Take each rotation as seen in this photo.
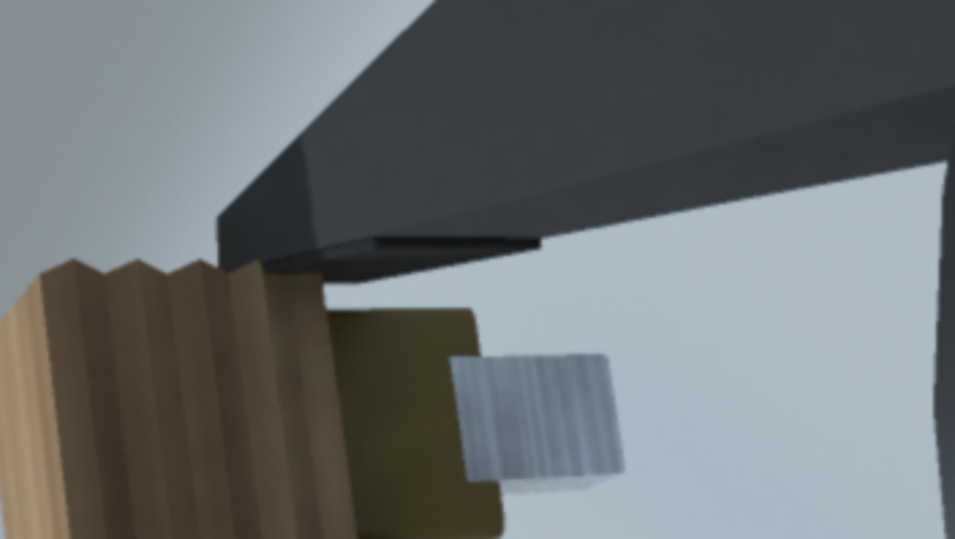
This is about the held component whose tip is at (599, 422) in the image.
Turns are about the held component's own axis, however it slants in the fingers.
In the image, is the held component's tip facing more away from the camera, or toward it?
Away
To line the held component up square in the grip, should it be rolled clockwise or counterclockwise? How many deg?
13° clockwise
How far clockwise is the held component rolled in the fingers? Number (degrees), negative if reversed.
-13
